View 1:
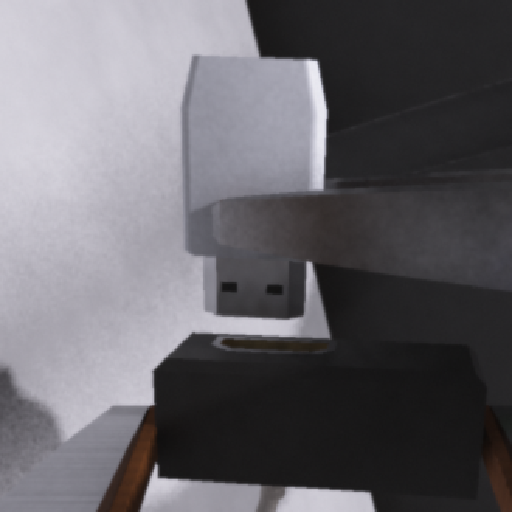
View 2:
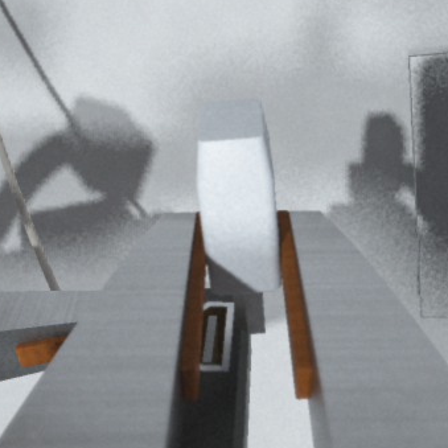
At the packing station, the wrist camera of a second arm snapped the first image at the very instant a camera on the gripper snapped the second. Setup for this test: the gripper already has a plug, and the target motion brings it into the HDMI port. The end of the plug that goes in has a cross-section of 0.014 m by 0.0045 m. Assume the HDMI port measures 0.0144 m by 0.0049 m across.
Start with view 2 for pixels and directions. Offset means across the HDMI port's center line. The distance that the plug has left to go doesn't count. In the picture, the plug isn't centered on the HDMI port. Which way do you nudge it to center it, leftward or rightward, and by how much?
Leftward, 6.6 mm
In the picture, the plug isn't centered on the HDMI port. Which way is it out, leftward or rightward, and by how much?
Rightward, 6.6 mm
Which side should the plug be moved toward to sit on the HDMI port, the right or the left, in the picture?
left
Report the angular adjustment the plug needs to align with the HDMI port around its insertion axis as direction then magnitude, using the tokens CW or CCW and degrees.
CW 3.0
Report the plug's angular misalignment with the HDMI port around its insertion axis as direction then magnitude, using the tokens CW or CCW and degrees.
CCW 3.0
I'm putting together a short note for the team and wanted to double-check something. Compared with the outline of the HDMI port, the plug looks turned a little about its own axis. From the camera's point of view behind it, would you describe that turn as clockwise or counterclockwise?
Counterclockwise
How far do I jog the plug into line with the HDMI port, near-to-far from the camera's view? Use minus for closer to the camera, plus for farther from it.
-3.4 mm
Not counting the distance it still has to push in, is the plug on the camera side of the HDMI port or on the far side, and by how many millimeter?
On the far side, 3.4 mm.
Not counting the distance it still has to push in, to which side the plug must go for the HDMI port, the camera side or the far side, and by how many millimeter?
To the camera side, 3.4 mm.
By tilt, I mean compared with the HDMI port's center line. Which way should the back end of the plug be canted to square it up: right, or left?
It should be canted right.
